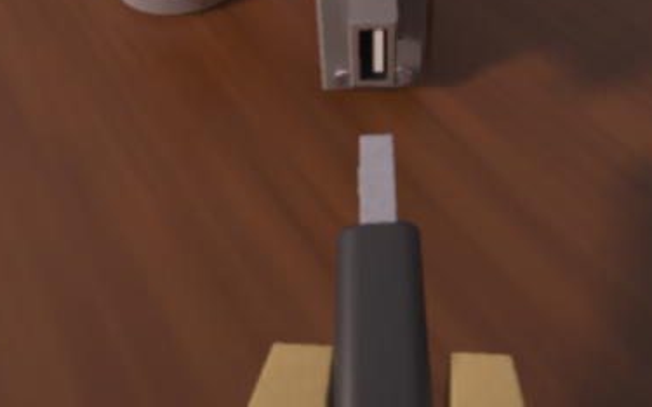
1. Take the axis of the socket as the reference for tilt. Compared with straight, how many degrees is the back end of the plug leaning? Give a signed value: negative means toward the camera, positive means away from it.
+8°
